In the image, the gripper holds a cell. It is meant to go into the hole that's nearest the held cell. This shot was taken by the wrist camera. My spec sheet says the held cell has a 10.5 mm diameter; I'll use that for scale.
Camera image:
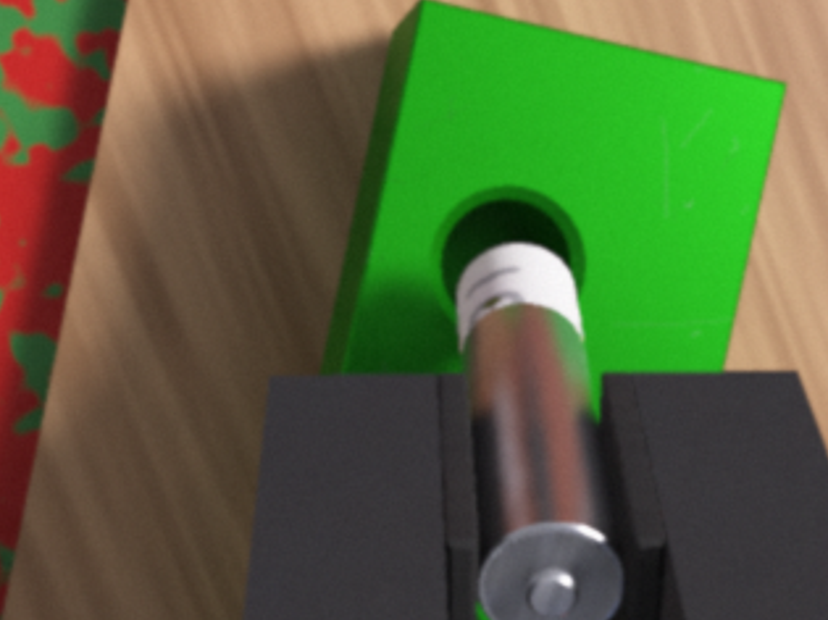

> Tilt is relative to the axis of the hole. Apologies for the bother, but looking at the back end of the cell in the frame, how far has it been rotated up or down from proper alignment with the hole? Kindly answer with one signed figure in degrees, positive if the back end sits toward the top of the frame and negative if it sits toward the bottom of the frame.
-26°
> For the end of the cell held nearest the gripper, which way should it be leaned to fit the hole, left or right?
right
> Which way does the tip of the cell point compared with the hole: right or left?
Right
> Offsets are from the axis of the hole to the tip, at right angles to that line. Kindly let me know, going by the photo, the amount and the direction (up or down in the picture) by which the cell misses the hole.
Down, 2.6 mm
